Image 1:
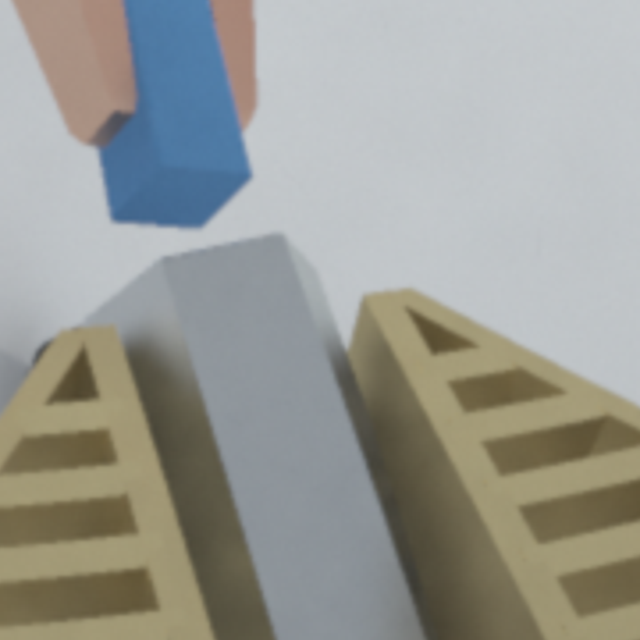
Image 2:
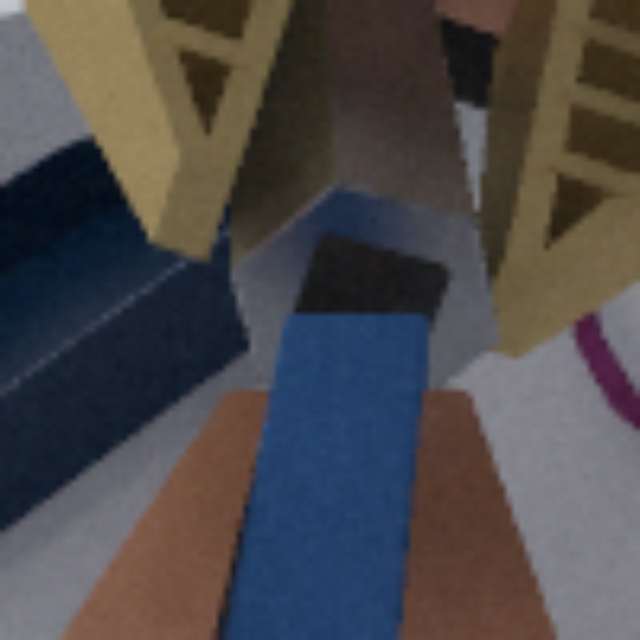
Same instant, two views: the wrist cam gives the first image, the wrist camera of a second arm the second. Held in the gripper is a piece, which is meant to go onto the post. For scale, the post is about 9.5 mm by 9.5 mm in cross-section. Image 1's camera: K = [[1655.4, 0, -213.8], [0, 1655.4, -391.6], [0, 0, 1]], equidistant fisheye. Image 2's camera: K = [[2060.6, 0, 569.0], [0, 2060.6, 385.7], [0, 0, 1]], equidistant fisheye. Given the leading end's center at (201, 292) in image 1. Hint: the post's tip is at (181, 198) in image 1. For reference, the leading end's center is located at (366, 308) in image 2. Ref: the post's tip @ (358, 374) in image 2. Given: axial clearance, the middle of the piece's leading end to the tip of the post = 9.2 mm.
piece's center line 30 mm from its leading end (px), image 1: (307, 628)
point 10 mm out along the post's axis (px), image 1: (203, 301)
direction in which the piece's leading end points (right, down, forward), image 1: [-0.15, -0.64, 0.76]
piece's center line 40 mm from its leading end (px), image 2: (348, 82)
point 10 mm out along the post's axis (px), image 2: (367, 302)
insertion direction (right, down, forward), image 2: [0.02, 0.51, -0.86]
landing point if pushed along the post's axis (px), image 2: (358, 374)
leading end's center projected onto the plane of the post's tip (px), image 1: (181, 199)

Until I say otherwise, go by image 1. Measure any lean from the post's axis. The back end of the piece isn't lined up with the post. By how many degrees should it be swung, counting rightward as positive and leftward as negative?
-6°

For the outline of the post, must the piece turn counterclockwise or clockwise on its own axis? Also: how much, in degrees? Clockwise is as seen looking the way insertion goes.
clockwise, 20°

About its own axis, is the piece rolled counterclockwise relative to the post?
yes

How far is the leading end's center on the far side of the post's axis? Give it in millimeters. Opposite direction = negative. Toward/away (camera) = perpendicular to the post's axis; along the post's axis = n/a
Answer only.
0.0

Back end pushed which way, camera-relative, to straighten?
Toward the camera.

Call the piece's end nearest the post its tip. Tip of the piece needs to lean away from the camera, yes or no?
Yes
